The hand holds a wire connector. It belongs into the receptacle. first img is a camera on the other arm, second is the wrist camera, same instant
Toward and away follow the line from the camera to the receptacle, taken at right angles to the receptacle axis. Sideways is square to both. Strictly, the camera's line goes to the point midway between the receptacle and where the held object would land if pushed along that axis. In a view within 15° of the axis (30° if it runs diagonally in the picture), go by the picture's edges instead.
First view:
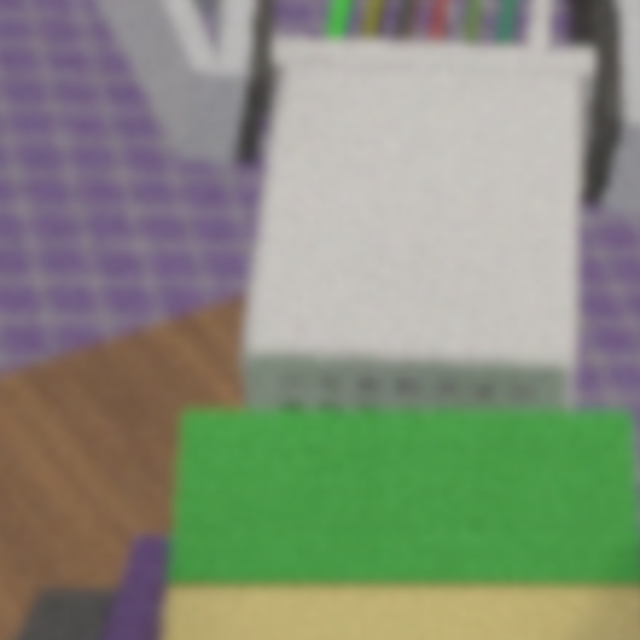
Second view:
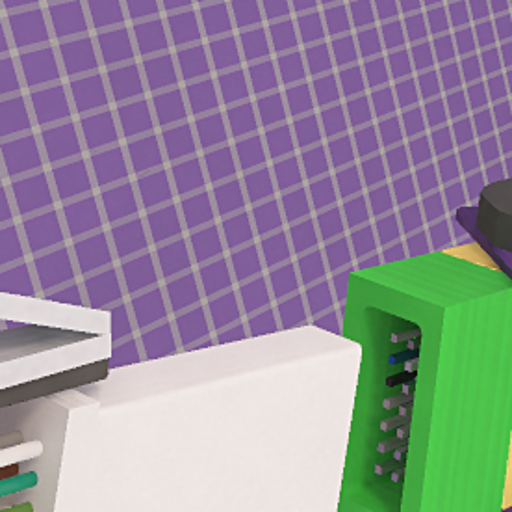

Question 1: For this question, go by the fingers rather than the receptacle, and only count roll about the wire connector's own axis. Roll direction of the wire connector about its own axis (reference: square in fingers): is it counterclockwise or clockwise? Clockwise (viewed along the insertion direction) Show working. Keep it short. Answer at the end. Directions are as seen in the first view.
Across its leading end, its midline runs from (243, 393) to (572, 407)
Square in the fingers, that would run from (244, 375) to (568, 425)
So it's rolled about 9° clockwise
Final answer: clockwise
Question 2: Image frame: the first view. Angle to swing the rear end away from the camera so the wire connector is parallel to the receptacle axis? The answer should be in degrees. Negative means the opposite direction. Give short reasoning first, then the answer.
Leading end at (407, 400)
20 mm back along its center line: (426, 145)
If it were straight, that would be at (407, 147)
The difference has a component of 3.3 px towards the camera
At about 13.38 px/mm, that's 3.3 / 13.38 = 0.2 mm
Its rear end leans asin(0.2 / 20) = 1° that way, so its leading end points away from the camera
Final answer: +1
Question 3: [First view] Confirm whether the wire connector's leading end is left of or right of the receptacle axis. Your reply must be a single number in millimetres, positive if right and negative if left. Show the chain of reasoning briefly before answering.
Leading end at (407, 400), receptacle at (407, 490)
Gap along the axis ≈ 6.4 mm
Pushed straight in, it lands at (407, 491)
Its miss has a component of 0.0 px left
Scale that way ≈ 20.01 px/mm
Offset = 0.0 / 20.01 = 0.0 mm
Final answer: 0.0
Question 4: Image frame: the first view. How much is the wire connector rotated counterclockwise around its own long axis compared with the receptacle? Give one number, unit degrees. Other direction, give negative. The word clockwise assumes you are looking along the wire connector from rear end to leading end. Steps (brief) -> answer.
Across its leading end, its midline runs from (243, 393) to (572, 407)
Matched to the receptacle, that would run from (243, 393) to (572, 407)
So it's rolled about 0°
Final answer: 0
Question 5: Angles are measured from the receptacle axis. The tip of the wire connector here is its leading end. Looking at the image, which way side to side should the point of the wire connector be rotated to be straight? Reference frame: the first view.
Right
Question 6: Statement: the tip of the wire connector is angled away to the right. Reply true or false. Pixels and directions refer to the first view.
false
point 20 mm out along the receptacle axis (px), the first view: (407, 222)
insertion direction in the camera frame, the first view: [0.00, 0.66, -0.75]
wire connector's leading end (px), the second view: (321, 435)
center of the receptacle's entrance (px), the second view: (381, 412)
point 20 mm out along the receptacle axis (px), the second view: (169, 493)
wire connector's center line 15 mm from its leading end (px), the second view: (154, 489)
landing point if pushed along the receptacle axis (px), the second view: (380, 412)
